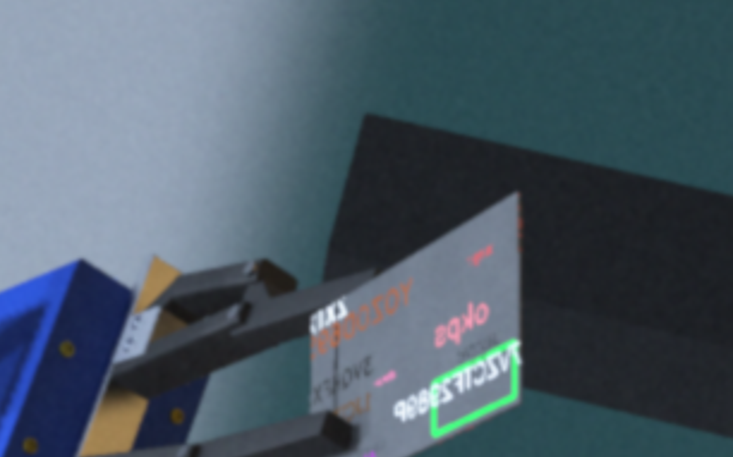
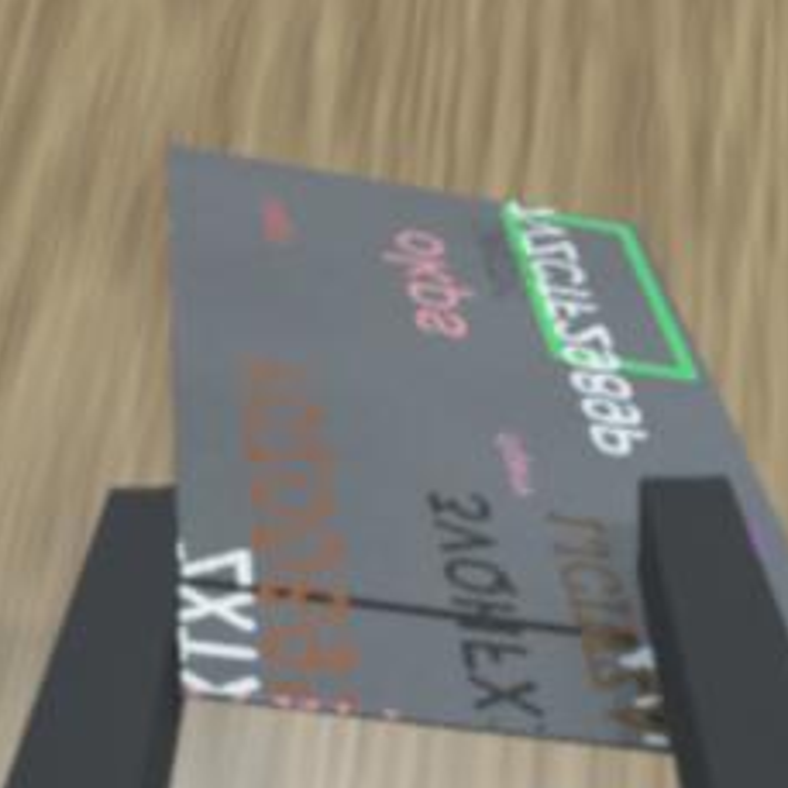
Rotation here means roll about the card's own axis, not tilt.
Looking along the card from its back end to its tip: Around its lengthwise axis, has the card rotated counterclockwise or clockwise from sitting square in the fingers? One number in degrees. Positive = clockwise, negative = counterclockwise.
15

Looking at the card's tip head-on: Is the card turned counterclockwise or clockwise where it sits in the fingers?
counterclockwise

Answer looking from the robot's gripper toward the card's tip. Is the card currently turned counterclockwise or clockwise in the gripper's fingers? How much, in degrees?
clockwise, 15 degrees

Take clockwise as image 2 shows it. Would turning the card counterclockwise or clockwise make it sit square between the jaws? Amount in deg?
counterclockwise, 15 degrees
